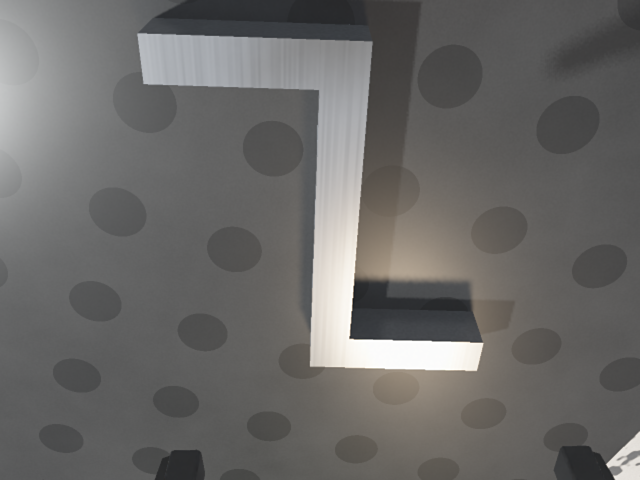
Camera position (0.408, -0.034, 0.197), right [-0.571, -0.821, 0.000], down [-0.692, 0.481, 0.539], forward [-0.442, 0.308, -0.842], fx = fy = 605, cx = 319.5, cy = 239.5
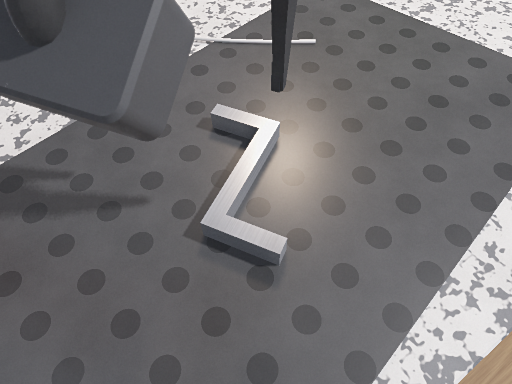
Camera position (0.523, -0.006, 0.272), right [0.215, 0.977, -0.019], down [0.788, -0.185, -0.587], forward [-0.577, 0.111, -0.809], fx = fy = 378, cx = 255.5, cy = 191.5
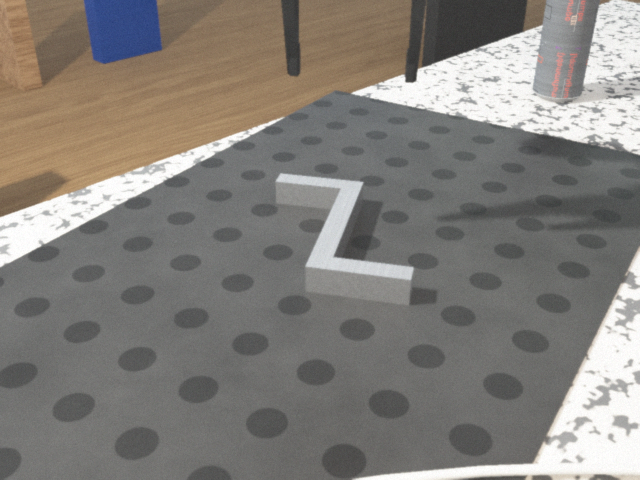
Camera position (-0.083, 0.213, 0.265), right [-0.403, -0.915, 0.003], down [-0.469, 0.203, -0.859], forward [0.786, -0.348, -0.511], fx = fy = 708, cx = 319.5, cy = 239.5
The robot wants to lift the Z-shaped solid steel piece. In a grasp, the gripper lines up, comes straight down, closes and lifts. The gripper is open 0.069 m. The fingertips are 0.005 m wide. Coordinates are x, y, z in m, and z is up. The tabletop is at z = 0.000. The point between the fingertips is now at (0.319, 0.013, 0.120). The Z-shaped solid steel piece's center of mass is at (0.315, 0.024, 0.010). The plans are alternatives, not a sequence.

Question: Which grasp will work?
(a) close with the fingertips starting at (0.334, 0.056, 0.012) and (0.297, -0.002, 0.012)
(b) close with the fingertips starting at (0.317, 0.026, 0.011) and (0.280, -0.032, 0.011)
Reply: (a)
